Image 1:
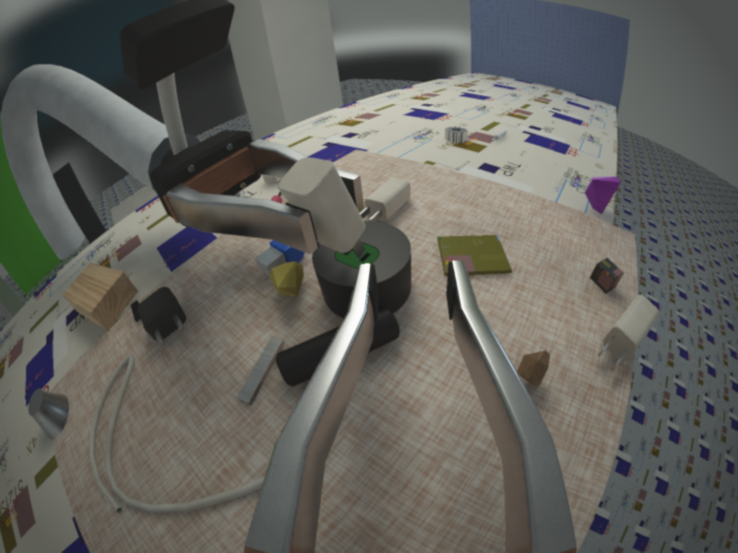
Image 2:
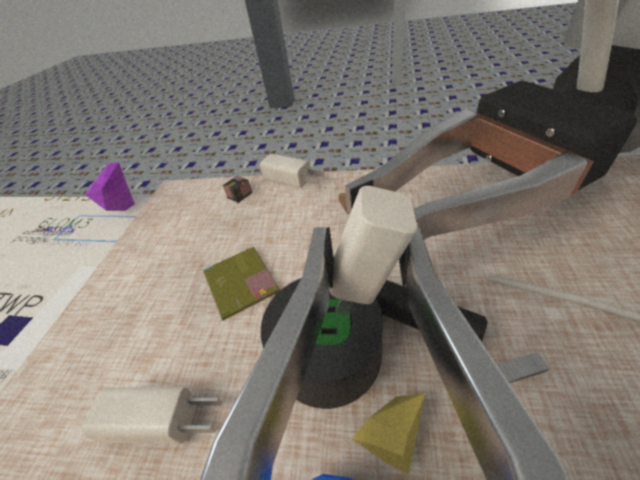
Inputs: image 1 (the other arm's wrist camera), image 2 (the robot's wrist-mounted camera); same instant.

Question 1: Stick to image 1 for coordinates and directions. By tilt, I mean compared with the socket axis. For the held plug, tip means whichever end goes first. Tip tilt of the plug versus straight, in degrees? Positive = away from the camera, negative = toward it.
+14°
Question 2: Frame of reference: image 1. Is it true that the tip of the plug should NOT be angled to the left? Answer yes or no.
no
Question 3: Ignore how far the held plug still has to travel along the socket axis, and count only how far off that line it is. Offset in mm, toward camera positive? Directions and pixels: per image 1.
7.8 mm
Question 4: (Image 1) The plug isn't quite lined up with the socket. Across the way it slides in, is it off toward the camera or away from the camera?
toward
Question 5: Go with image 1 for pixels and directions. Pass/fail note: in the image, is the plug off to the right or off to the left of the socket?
Off to the left
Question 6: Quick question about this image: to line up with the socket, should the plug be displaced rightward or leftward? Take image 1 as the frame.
It should be displaced rightward.
